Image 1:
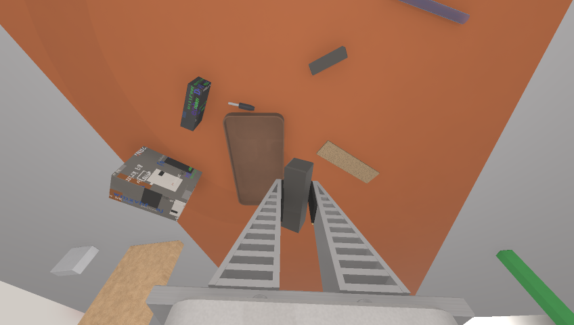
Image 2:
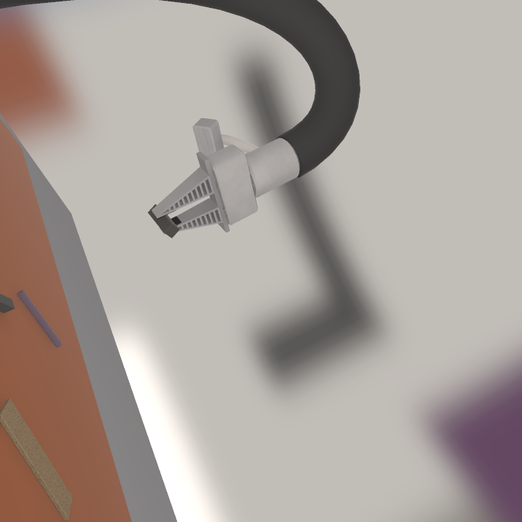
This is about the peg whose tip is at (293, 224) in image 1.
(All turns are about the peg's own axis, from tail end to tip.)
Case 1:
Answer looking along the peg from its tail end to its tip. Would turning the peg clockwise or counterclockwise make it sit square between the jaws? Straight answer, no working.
Counterclockwise
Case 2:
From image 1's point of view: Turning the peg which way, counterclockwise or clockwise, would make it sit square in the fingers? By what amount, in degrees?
Counterclockwise, 25 degrees
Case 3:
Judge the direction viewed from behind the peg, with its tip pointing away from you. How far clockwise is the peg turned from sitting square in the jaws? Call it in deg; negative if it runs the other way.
25
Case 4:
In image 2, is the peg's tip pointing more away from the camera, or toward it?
Toward
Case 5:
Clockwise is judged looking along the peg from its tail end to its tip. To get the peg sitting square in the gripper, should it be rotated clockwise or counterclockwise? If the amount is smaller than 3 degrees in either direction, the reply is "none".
Counterclockwise
